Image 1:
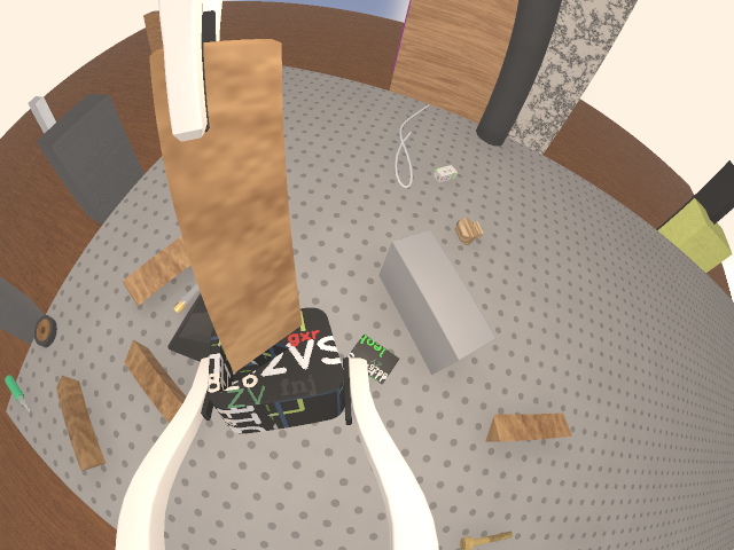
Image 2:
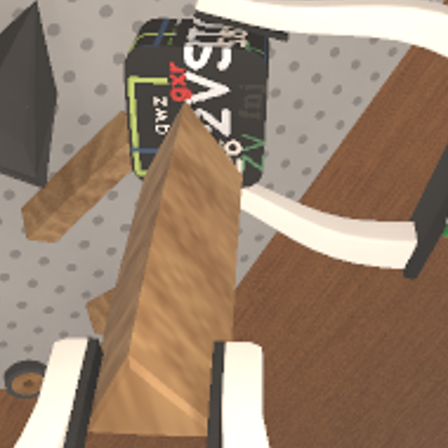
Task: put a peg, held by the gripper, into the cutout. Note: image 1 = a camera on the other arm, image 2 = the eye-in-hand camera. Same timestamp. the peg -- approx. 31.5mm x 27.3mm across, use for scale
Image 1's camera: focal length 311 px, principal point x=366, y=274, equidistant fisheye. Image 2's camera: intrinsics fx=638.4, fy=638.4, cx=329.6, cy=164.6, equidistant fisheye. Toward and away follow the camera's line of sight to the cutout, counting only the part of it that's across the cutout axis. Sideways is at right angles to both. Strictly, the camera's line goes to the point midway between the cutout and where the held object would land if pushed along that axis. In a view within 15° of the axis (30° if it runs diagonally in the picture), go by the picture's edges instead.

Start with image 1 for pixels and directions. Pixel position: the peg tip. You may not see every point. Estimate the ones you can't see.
x=255, y=336
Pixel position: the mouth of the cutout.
x=242, y=354
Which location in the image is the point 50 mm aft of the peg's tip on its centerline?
x=224, y=213
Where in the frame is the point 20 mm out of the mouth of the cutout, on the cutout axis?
x=229, y=319
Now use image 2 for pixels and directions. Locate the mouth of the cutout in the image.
x=193, y=152
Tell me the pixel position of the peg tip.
x=190, y=149
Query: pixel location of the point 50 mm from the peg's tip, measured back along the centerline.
x=169, y=262
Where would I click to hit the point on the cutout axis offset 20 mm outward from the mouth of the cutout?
x=186, y=188
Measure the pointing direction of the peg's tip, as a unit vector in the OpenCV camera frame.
[-0.07, -0.57, 0.82]
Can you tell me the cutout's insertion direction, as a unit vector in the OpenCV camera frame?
[-0.07, -0.57, 0.82]
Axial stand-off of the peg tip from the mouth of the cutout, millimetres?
10 mm
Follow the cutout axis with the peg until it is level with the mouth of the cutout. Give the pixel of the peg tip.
x=194, y=132
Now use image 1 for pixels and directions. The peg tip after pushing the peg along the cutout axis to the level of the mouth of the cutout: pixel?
x=260, y=352
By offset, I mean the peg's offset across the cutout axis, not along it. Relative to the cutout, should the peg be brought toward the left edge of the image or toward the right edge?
It should be brought toward the left edge.
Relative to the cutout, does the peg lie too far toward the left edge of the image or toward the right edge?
It lies too far toward the right edge.
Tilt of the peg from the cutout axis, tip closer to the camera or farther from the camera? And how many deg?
0°
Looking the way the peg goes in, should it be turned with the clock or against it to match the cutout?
With it
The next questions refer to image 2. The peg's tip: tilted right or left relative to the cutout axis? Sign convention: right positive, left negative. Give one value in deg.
0
